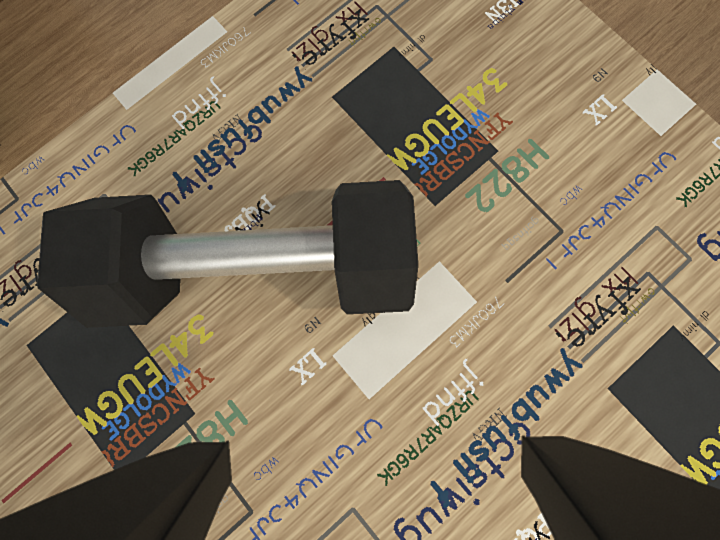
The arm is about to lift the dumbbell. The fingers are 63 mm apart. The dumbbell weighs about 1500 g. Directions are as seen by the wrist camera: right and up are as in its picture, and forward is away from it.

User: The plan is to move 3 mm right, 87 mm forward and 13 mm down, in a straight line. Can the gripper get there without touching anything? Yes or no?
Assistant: Yes

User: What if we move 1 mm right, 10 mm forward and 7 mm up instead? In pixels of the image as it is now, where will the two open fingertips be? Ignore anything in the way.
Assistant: [247, 411] and [505, 406]

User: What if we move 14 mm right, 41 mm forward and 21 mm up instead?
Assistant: [317, 332] and [510, 327]
